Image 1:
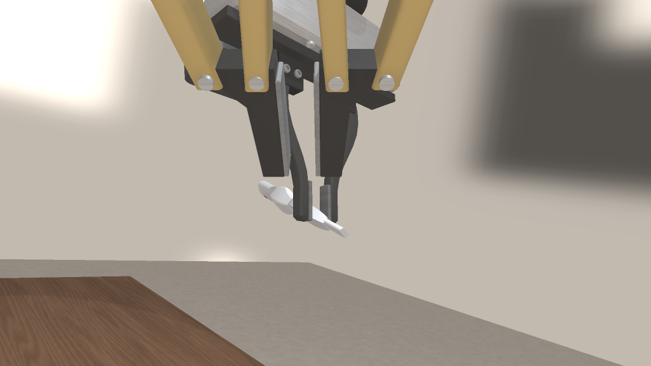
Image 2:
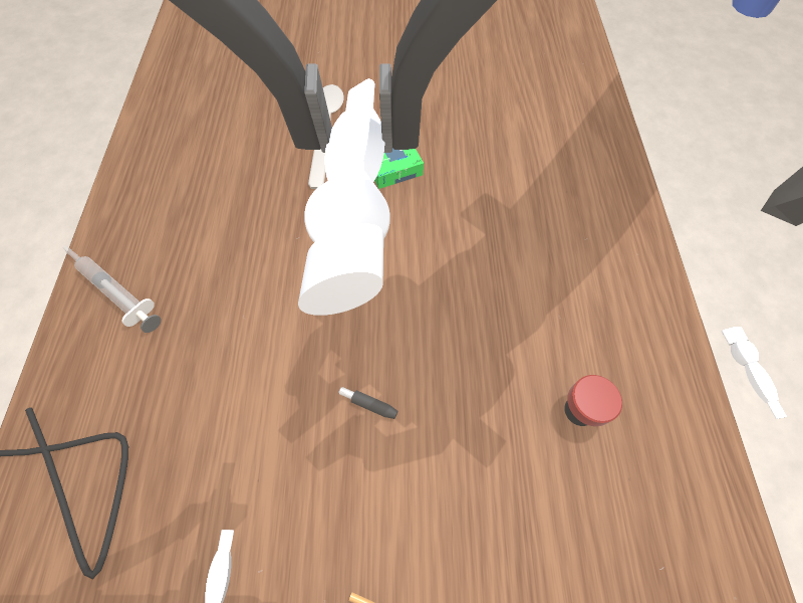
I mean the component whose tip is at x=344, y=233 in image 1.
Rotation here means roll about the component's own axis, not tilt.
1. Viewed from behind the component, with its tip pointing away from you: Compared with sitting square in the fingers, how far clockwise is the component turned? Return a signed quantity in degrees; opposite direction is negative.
-30
